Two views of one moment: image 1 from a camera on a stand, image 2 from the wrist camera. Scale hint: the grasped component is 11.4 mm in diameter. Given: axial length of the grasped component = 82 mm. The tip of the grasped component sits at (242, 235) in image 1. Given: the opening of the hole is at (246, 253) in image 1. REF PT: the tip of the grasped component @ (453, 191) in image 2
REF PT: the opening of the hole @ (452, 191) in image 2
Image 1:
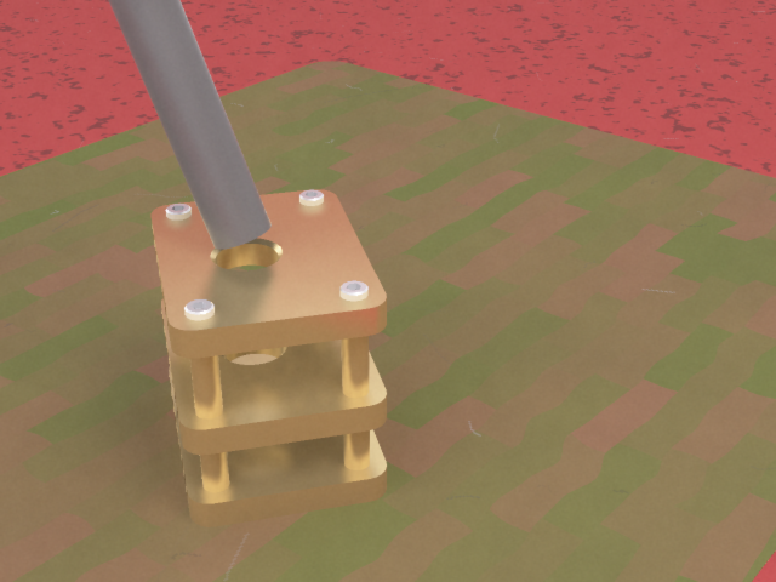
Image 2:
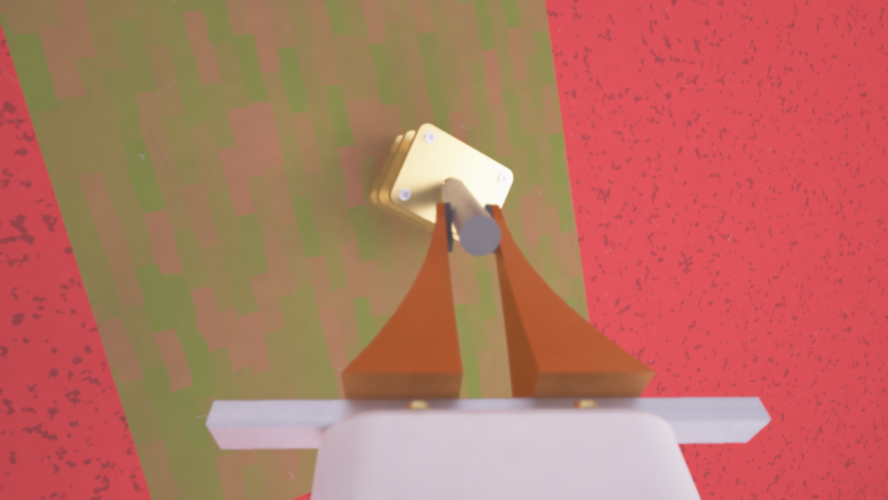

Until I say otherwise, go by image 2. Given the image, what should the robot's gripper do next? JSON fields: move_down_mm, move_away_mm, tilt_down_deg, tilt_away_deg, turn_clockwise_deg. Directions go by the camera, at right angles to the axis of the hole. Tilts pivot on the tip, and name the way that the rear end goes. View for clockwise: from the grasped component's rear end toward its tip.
{"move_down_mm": 0.1, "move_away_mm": 1.0, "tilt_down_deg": -9, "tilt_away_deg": 19, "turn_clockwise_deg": 0}
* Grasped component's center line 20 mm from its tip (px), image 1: (201, 136)
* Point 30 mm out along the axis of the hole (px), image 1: (236, 101)
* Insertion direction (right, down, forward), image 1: [0.00, 0.87, 0.50]
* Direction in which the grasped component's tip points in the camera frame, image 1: [0.33, 0.88, 0.35]
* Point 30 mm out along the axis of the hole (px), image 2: (483, 189)
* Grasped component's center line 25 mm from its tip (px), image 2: (459, 200)
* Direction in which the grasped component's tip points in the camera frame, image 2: [-0.05, -0.26, 0.96]
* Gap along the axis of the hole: 3 mm
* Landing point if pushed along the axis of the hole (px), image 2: (450, 191)
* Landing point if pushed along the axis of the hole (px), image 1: (244, 251)
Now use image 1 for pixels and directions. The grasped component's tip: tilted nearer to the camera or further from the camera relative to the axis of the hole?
Nearer
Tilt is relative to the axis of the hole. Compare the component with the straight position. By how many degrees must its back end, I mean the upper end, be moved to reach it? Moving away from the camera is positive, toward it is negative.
-10.8°
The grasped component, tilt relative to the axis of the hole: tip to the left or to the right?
Right
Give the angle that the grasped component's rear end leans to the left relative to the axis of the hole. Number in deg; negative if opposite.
+18.0
